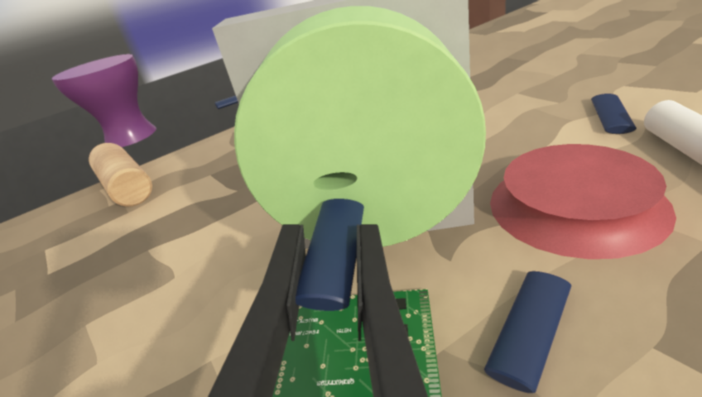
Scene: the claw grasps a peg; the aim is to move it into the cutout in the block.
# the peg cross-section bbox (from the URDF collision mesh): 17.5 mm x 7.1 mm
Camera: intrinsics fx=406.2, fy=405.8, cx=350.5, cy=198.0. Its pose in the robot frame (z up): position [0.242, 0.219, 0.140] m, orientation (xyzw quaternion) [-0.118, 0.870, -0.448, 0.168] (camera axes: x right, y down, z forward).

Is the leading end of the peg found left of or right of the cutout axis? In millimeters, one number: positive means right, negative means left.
+4
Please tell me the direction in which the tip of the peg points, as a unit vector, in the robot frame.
[0.26, -0.97, -0.02]
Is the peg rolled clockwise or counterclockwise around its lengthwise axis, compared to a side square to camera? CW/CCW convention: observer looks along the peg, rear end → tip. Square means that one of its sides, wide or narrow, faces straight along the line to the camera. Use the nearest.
Counterclockwise
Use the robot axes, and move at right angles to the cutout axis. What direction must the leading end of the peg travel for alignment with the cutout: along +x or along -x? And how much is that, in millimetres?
1 mm +x
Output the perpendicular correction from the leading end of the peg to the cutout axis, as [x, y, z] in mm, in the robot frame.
[1.2, 0.5, 10.3]
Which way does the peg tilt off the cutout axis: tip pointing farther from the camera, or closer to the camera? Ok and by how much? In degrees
1° closer
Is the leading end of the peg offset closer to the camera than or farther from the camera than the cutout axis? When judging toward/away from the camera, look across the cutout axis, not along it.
Farther
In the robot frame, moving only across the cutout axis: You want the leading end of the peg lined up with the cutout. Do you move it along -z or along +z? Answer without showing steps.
+z
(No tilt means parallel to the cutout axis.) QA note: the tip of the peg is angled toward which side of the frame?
Right
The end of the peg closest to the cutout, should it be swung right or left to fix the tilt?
It should be swung left.
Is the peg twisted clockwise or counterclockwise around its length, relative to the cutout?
Clockwise
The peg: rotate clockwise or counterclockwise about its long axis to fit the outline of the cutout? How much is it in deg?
11° counterclockwise
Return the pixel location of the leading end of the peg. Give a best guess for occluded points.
[343, 204]
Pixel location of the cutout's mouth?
[335, 181]
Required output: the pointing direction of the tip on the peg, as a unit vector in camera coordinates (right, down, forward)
[0.11, -0.55, 0.83]
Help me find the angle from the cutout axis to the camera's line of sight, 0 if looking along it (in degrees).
31
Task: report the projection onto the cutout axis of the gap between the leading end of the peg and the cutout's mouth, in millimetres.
2
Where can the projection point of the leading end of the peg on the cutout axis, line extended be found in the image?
[334, 184]
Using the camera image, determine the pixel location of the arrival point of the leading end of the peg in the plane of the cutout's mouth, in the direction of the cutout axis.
[343, 201]
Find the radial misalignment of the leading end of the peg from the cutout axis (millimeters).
10
